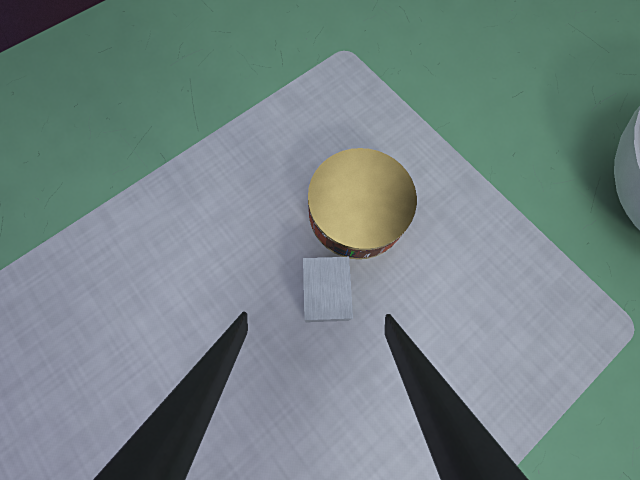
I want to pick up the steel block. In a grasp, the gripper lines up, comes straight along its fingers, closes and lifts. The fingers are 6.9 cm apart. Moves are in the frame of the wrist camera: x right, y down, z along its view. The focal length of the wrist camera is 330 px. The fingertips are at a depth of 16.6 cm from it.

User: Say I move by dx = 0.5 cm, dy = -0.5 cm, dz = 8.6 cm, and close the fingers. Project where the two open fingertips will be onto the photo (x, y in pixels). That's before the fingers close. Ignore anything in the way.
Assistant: (279, 287) and (369, 288)

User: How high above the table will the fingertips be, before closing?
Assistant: 1.9 cm

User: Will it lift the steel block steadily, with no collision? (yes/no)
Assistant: yes
